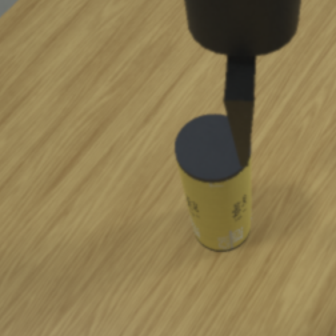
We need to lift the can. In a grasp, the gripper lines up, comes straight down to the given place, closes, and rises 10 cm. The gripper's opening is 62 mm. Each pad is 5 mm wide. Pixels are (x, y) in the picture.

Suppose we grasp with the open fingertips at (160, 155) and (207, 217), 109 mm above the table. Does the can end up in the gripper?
No.
